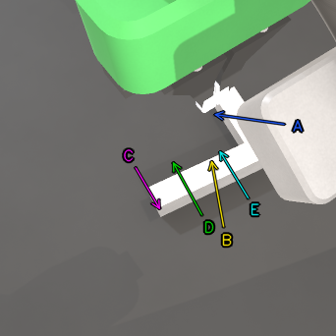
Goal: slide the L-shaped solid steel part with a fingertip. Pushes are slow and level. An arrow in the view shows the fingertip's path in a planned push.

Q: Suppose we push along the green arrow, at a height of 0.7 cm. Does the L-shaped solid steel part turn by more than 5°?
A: Yes
